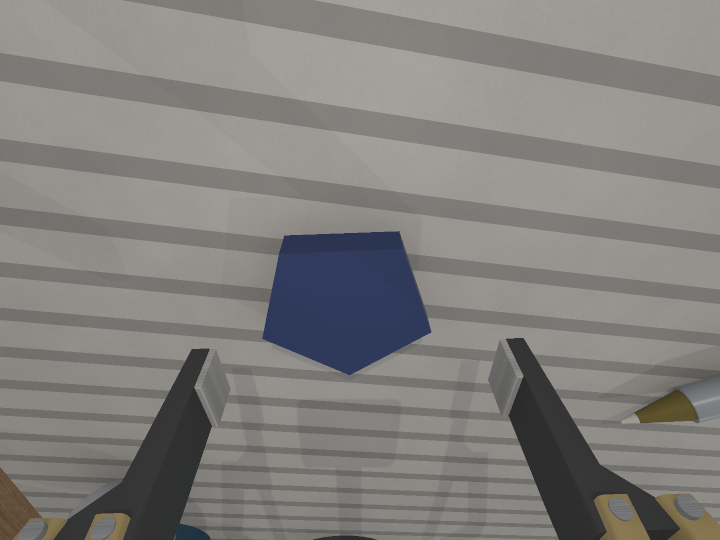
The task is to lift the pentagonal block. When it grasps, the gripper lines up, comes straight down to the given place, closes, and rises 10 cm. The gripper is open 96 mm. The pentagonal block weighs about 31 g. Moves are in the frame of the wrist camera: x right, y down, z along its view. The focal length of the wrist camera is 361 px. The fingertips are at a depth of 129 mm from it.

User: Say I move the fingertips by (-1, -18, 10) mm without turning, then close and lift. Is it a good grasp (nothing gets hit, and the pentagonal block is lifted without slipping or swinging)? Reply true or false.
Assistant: true
